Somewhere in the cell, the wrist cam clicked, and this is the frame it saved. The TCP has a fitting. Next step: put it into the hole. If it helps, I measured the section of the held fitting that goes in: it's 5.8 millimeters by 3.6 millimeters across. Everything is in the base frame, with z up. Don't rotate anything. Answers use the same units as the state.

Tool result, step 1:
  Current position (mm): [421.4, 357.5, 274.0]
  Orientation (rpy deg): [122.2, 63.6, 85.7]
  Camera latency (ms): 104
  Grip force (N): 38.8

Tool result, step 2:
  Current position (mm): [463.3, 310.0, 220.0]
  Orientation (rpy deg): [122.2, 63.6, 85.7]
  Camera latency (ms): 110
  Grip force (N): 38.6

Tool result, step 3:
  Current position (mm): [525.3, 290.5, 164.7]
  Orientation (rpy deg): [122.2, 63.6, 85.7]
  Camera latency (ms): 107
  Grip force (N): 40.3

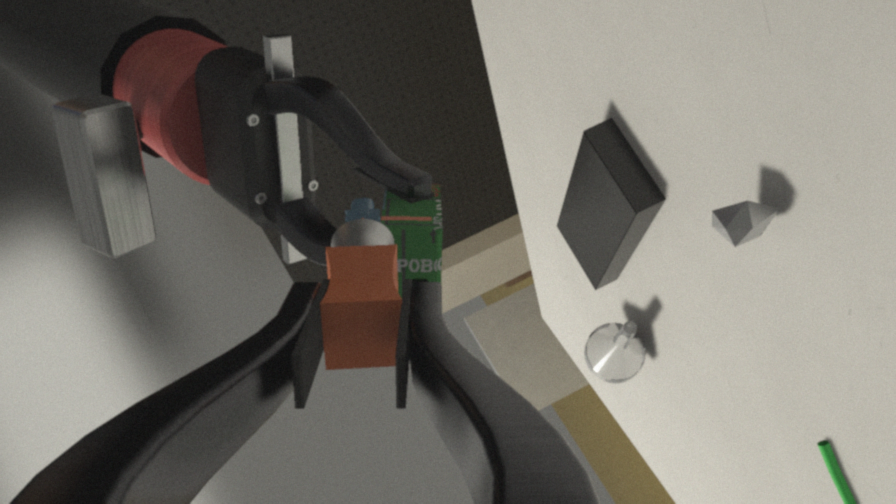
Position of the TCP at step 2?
[463.3, 310.0, 220.0]
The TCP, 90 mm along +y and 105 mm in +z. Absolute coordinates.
[525.3, 380.5, 269.7]
